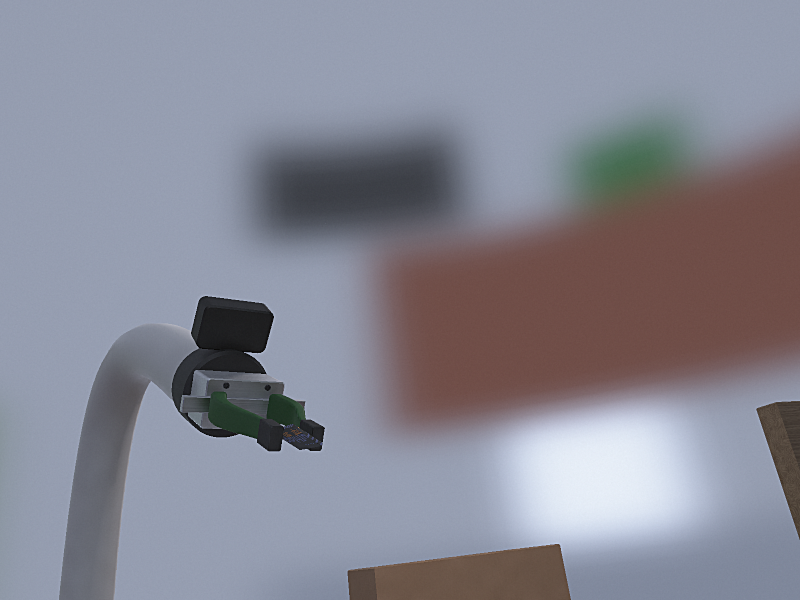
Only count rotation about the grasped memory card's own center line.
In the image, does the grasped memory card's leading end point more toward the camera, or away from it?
Toward
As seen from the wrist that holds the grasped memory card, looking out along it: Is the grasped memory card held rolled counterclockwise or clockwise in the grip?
Counterclockwise
